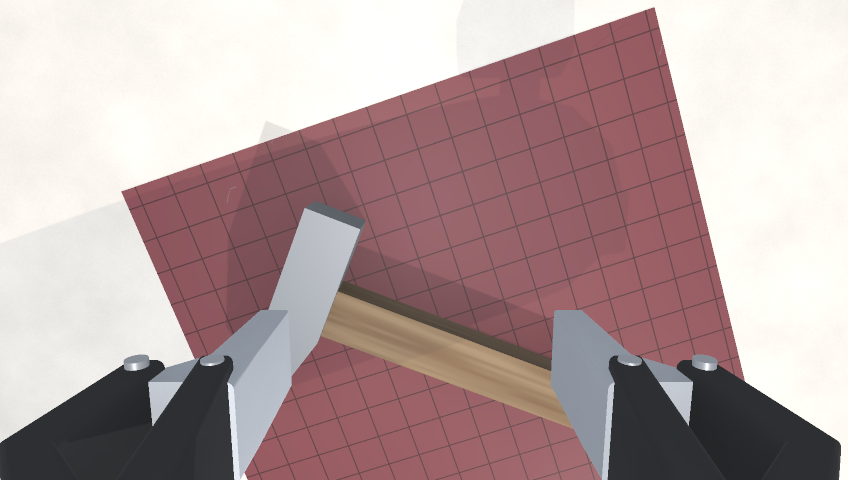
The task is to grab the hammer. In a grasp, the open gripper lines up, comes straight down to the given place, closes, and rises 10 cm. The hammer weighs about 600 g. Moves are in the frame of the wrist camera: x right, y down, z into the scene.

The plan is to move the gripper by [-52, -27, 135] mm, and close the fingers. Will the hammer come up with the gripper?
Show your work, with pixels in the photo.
Open fingertips: [253, 246] and [392, 246]
Their height above the table: 8 mm
Way in: clear.
The fingers overlap it by 21 mm from their tips.
Width at the pads: 37 mm
Once gripped, the pads press on it head-on.
Weight: about 600 g
Center of mass: [321, 298], 26 mm horizontally from the middle of where it's gripped
The pads can hold that.
Answer: Yes

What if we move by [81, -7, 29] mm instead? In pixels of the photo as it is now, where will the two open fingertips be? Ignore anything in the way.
[557, 309] and [778, 309]

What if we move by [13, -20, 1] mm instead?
[338, 275] and [599, 275]

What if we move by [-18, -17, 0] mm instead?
[224, 286] and [487, 286]

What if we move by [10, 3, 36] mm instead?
[344, 337] and [556, 337]
